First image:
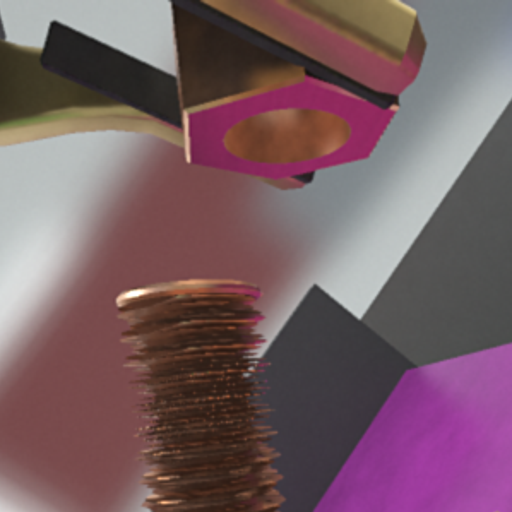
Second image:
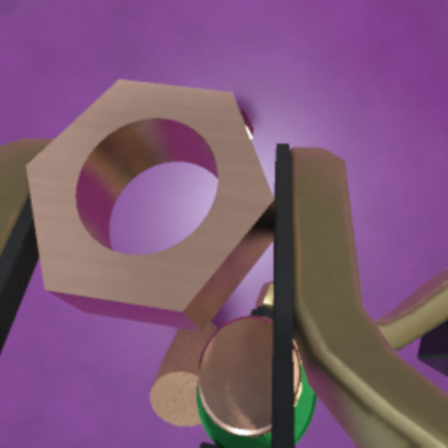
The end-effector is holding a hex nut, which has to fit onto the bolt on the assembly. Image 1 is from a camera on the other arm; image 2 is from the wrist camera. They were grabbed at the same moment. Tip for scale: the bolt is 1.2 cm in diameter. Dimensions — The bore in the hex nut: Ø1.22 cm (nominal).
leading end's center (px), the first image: [287, 138]
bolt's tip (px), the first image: [189, 292]
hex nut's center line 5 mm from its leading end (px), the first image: [281, 84]
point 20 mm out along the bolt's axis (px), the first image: [158, 32]
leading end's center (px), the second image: [170, 219]
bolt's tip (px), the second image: [249, 371]
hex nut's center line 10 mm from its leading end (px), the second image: [147, 182]
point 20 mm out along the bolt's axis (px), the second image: [239, 349]
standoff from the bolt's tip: 15.3 mm
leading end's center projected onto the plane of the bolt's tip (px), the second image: [189, 257]
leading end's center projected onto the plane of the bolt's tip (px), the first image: [304, 300]
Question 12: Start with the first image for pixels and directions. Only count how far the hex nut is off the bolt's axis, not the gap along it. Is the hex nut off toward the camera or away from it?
away
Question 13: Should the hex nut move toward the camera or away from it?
toward
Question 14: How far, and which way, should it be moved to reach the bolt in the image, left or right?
10.0 mm left
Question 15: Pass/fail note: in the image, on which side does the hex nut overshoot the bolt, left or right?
Right
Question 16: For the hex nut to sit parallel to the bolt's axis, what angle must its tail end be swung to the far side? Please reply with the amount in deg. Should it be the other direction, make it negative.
-2
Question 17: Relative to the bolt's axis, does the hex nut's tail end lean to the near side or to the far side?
far side
